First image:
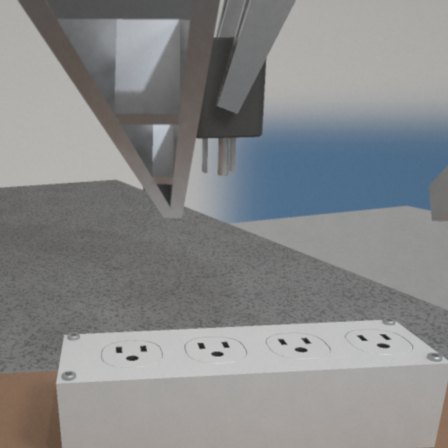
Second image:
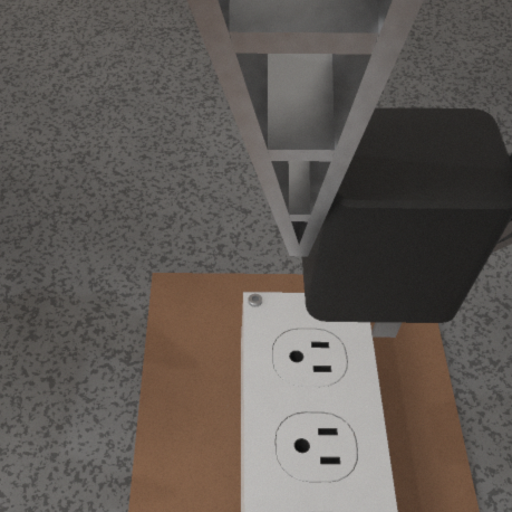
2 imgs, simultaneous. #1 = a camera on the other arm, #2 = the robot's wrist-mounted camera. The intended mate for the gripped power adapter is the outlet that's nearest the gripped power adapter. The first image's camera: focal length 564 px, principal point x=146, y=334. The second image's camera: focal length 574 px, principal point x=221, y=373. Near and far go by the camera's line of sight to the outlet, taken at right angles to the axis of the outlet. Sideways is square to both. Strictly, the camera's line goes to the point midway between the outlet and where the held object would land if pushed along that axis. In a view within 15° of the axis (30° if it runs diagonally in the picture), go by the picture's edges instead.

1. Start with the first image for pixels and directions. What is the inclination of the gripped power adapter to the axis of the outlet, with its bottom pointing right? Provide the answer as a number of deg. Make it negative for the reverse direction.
0

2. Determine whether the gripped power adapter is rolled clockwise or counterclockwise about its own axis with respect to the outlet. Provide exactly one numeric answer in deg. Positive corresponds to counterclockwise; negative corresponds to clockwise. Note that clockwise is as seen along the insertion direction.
0

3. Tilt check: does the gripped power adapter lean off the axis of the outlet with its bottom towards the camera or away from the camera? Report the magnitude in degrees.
0°

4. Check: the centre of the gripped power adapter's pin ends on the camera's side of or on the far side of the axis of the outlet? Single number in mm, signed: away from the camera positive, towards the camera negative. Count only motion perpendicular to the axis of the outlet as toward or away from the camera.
0.2

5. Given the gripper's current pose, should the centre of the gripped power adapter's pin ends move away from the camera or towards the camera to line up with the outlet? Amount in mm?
Towards, 0.2 mm
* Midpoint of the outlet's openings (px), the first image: x=215, y=349
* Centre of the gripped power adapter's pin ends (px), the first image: x=220, y=173
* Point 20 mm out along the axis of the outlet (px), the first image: x=216, y=312
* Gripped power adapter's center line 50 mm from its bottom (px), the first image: x=223, y=51
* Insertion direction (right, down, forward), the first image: [0.02, 0.92, 0.38]
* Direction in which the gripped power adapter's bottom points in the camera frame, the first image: [0.02, 0.92, 0.38]
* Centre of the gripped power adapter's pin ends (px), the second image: x=361, y=316
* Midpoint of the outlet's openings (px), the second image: x=316, y=445
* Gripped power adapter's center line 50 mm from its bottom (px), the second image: x=412, y=167
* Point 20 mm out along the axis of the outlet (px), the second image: x=323, y=424
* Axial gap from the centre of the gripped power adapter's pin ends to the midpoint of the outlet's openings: 87.4 mm
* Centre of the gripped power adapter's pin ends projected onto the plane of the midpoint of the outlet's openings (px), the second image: x=316, y=446
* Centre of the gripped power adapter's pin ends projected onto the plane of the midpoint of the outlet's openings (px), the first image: x=215, y=349
